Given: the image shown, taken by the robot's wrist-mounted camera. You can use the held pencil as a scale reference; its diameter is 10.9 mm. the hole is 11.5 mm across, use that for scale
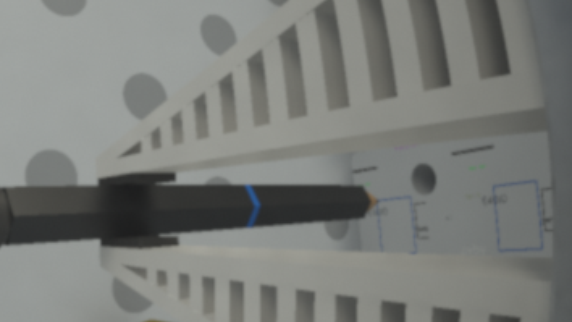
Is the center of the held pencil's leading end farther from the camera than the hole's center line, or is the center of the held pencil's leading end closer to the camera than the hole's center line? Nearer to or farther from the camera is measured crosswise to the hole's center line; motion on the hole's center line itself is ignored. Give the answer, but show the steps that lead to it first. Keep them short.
Leading end at (377, 201), hole at (423, 179)
Gap along the axis ≈ 38.7 mm
Pushed straight in, it lands at (436, 191)
Its miss has a component of 10.9 px closer to the camera
Scale that way ≈ 2.19 px/mm
Offset = 10.9 / 2.19 = 5.0 mm
=> closer

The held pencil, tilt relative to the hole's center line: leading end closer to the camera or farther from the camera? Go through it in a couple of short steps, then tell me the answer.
If it were straight, the held pencil would be seen about 37° from end-on
It's seen about 27° from end-on
Its tail end leans 37 - 27 = 10° closer to the camera, so its leading end points farther from the camera
=> farther
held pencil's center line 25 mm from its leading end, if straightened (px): (326, 209)
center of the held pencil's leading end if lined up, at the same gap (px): (363, 187)
